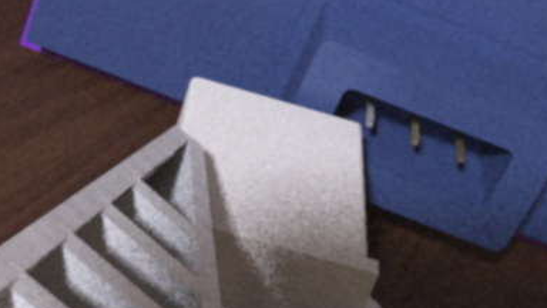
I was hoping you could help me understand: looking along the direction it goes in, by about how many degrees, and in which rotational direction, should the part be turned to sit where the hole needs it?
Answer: 5° clockwise

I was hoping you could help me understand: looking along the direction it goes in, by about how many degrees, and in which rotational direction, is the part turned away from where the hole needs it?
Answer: 5° counterclockwise

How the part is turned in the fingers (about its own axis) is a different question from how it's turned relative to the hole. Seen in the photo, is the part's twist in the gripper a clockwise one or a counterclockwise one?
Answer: It's a counterclockwise twist.

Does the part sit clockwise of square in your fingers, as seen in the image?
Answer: No

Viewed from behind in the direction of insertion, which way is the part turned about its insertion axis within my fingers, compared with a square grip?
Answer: Anticlockwise

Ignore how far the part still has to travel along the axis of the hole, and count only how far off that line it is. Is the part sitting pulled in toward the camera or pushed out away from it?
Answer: Pulled in toward the camera, 2.1 mm.

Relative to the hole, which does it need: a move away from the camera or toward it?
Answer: away

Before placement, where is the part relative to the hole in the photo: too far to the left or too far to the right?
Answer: It's too far to the left.

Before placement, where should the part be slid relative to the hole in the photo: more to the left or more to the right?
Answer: It should be slid more to the right.

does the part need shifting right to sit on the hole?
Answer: yes

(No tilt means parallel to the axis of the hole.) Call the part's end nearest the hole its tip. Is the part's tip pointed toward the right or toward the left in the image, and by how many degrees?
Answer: Toward the left, 3°

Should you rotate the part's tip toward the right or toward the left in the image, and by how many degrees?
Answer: Toward the right, 3°
